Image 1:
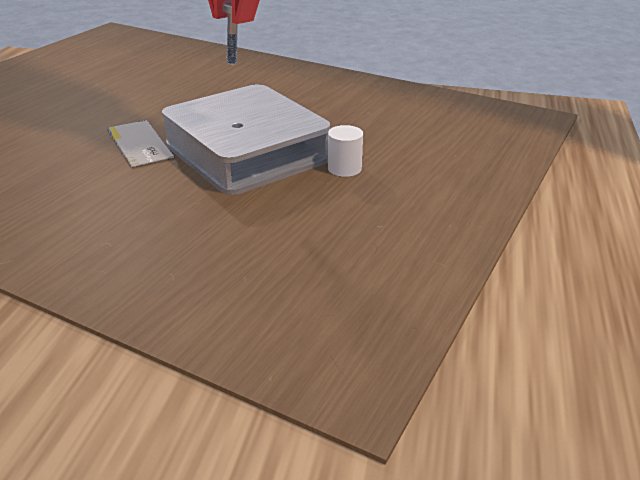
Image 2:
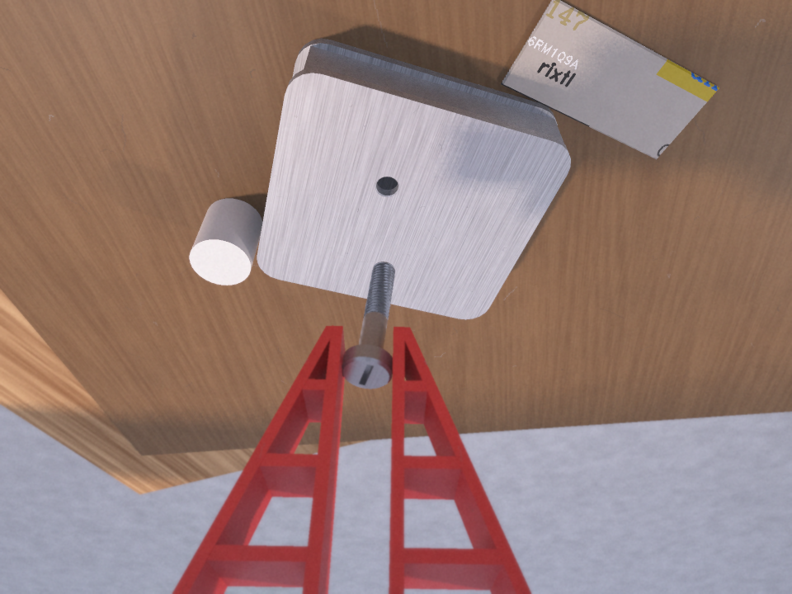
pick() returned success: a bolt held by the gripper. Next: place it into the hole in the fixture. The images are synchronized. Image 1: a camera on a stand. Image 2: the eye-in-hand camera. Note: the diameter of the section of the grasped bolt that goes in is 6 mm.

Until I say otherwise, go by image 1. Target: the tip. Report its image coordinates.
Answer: (231, 62)
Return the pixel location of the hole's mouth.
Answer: (237, 125)
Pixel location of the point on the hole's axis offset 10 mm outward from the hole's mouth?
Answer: (236, 110)
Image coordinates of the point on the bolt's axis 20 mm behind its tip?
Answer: (232, 27)
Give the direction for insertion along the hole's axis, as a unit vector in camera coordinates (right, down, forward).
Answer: [-0.01, 0.82, 0.57]
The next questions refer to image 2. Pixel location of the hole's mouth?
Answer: (387, 186)
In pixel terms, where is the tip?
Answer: (384, 269)
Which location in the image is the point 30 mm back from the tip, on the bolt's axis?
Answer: (368, 361)
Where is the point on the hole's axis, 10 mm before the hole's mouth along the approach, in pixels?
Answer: (386, 205)
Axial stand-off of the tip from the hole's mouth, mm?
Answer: 39.5 mm
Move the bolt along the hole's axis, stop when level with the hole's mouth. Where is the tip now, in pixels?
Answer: (387, 184)
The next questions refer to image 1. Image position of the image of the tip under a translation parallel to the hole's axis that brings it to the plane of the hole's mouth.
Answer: (236, 125)
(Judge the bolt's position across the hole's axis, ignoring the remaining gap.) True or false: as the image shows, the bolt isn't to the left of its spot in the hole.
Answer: False
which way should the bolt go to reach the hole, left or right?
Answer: right
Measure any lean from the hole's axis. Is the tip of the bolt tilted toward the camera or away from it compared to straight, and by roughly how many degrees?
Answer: Away from the camera, 2°
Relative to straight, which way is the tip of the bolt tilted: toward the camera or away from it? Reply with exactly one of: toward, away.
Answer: away
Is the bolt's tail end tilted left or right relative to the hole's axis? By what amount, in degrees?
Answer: right, 5°
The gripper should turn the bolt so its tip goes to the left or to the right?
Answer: So the tip goes to the right.
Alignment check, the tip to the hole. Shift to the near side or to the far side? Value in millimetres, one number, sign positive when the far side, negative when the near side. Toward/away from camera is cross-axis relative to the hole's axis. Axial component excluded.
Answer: 0.7
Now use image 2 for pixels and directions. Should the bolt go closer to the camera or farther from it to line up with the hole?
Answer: Farther
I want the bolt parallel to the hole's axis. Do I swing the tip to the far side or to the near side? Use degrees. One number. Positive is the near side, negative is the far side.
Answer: -2
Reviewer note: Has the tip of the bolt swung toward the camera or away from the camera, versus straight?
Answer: The tip has swung 2° toward the camera.
